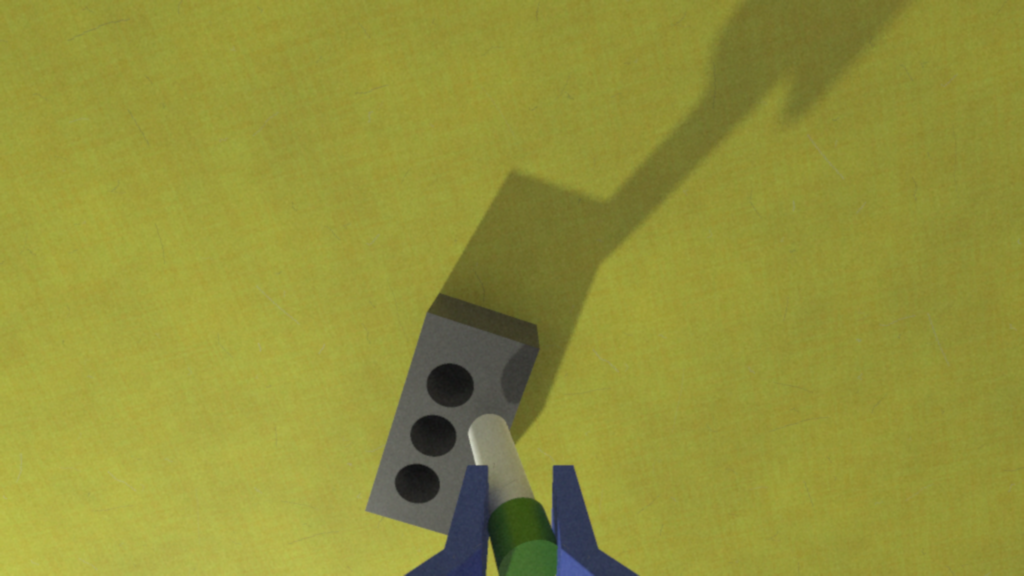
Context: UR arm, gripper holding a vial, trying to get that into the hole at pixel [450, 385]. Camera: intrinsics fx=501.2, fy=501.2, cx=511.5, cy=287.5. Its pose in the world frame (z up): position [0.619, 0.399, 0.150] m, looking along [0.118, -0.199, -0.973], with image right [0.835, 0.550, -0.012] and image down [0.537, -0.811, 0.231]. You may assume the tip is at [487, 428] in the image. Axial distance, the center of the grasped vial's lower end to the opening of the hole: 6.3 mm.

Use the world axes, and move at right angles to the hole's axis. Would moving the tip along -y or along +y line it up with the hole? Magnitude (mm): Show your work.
Move right ≈ -12.3 mm, along [0.93, 0.37, 0.00]
Move to the far side ≈ -7.3 mm, along [0.37, -0.93, 0.00]
y: -12.3 × 0.37 + -7.3 × -0.93 = 2.2 mm
So: 2.2 mm +y

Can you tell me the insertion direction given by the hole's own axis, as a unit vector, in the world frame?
[0.00, 0.00, -1.00]

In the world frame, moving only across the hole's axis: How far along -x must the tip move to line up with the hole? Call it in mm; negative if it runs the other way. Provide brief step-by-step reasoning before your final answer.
Move right ≈ -12.3 mm, along [0.93, 0.37, 0.00]
Move to the far side ≈ -7.3 mm, along [0.37, -0.93, 0.00]
x: -12.3 × 0.93 + -7.3 × 0.37 = -14.1 mm
So: 14.1

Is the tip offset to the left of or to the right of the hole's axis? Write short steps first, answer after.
Tip at [487, 428], hole at [450, 385]
Gap along the axis ≈ 6.3 mm
Pushed straight in, it lands at [488, 417]
Its miss has a component of 44.2 px right
Scale that way ≈ 3.58 px/mm
Offset = 44.2 / 3.58 = 12.3 mm
So: right

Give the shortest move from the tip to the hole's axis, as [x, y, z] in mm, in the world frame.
[-14.2, 2.3, 0.0]

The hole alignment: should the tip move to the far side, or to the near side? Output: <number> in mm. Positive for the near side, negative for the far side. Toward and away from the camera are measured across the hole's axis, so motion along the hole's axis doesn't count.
7.3

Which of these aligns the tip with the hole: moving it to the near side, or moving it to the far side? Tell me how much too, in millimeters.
7.3 mm to the near side

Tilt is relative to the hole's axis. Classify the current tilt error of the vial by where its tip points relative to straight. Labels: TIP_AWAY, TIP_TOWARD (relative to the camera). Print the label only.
TIP_TOWARD

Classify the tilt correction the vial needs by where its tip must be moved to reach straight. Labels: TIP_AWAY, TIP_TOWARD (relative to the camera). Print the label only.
TIP_AWAY

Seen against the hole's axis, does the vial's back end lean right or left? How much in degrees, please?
15° right
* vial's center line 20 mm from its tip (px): [503, 480]
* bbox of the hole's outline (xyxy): [426, 363, 474, 407]
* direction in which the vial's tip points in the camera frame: [-0.24, -0.34, 0.91]
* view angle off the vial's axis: 38°
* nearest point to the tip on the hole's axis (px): [447, 395]
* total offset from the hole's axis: 14.3 mm
